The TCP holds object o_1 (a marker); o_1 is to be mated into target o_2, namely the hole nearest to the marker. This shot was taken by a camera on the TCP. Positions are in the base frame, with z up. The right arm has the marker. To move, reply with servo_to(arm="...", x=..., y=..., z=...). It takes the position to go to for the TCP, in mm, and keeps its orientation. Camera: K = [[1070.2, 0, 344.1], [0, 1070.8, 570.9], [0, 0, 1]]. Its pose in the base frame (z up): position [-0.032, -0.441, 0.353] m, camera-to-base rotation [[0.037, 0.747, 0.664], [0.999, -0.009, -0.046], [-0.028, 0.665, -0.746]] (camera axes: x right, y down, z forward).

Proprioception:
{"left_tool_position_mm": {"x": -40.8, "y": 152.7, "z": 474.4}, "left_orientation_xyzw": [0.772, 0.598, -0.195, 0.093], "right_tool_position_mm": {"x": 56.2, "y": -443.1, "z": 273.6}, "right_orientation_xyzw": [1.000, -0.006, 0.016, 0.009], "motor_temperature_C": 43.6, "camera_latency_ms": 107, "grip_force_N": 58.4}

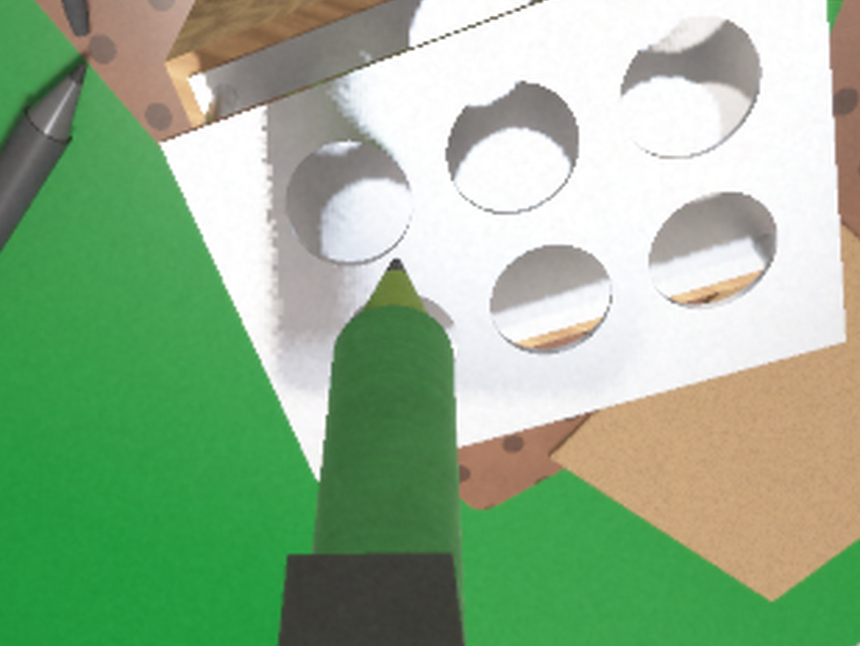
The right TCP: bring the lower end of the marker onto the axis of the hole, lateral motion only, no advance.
servo_to(arm="right", x=50.5, y=-451.5, z=273.6)
